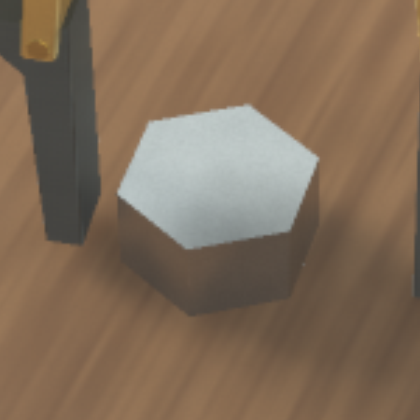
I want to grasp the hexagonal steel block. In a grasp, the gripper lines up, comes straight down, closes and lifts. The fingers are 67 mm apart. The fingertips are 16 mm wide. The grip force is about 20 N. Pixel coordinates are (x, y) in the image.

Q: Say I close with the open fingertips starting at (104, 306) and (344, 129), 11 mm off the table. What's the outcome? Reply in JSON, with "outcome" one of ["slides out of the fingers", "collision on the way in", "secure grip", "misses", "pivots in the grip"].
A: {"outcome": "secure grip"}
